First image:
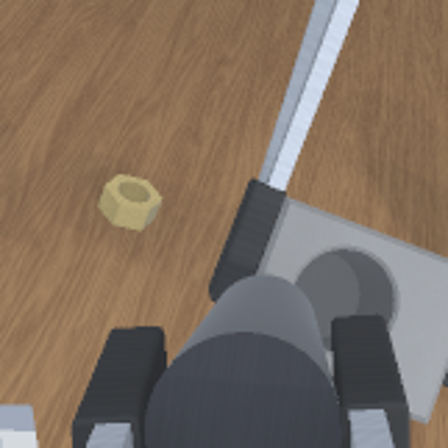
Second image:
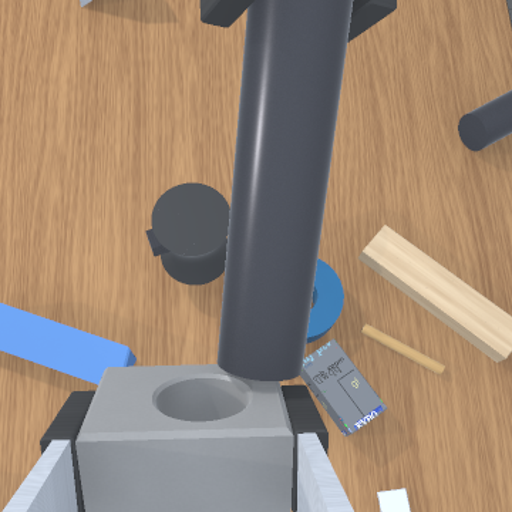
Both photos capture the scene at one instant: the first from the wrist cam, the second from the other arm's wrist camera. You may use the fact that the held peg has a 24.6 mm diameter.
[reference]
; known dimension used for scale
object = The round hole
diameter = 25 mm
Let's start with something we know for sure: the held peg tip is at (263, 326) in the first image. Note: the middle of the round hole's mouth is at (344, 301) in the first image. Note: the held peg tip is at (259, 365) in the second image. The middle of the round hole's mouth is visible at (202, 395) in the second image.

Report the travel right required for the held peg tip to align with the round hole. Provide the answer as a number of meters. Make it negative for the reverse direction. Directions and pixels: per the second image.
-0.0160

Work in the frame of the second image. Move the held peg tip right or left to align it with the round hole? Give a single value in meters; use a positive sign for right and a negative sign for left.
-0.0160

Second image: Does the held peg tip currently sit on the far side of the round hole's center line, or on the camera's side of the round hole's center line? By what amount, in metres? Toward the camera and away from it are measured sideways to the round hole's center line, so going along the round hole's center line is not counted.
0.0128 m to the far side

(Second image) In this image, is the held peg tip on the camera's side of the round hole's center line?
no

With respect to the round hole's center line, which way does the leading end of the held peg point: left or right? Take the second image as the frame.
left

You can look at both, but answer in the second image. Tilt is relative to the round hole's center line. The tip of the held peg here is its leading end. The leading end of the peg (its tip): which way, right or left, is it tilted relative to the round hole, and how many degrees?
Left, 6°

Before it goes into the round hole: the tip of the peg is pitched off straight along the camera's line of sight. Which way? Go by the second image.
Toward the lens

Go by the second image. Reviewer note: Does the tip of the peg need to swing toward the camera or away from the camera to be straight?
The tip needs to swing 5° away from the camera.
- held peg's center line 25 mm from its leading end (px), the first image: (261, 339)
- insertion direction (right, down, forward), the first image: [-0.15, 0.03, 0.99]
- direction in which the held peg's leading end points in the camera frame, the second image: [-0.08, 0.95, 0.30]
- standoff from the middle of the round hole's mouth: 0.0028 m
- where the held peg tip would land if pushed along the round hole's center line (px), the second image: (259, 373)
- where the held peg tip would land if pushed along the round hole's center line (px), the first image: (262, 326)

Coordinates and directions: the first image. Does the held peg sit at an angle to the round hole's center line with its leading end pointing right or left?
right

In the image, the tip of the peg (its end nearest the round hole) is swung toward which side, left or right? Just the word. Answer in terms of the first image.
right

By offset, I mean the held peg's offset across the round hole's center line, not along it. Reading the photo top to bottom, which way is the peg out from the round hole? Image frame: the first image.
Toward the bottom

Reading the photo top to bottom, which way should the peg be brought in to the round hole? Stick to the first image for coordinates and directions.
Toward the top
